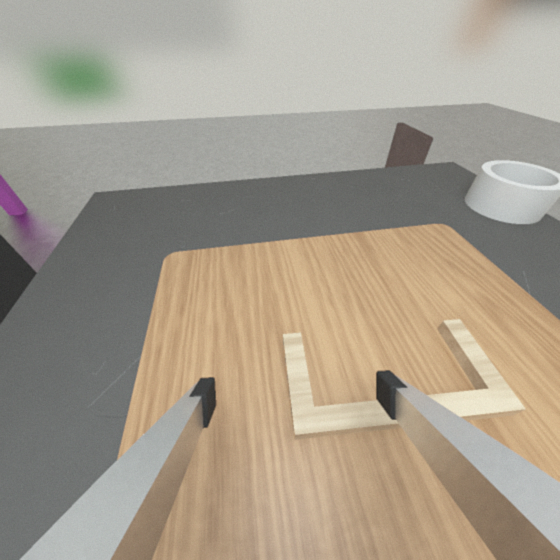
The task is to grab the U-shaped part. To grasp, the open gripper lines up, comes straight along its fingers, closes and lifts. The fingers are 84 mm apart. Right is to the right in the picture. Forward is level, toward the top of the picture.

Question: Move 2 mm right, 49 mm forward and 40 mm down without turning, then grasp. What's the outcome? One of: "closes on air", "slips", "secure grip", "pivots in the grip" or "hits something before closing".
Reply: secure grip

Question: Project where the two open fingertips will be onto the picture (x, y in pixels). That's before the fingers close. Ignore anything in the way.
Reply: (239, 347) and (347, 343)

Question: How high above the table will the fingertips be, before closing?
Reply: 15 mm

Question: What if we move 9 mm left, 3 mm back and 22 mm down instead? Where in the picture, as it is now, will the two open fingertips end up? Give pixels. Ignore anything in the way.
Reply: (205, 412) and (351, 406)

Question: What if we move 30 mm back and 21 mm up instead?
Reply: (191, 451) and (410, 440)
